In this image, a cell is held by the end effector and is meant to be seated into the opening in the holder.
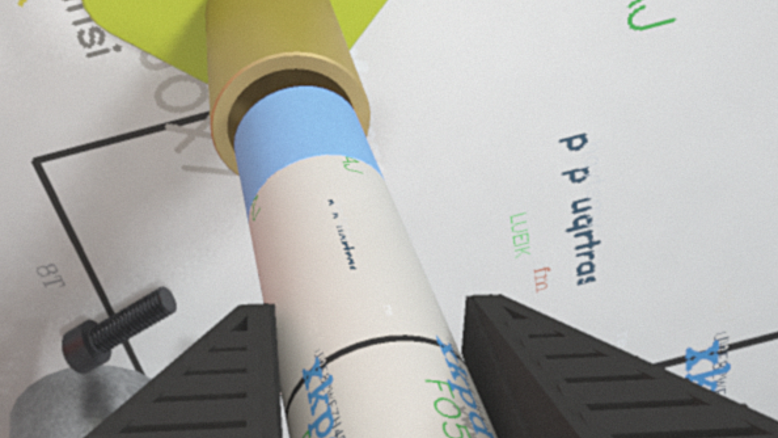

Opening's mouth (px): (291, 125)
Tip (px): (297, 139)
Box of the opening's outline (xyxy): [227, 68, 354, 177]
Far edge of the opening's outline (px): (302, 176)
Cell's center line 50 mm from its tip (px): (376, 395)
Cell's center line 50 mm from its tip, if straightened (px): (351, 386)
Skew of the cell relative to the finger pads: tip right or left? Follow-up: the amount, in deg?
Left, 7°
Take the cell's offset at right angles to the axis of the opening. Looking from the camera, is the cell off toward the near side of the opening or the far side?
Near side
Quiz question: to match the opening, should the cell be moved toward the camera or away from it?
Away from it
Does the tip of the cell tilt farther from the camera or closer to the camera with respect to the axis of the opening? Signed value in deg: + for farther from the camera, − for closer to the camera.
-3
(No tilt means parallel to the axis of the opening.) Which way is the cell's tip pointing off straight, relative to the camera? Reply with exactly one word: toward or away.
toward
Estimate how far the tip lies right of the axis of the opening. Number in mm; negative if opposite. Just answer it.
0.5
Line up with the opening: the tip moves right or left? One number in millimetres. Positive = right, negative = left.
-0.5
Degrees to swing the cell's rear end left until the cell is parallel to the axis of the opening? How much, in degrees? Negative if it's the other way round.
3
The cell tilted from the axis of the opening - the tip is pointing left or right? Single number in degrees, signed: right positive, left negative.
-3
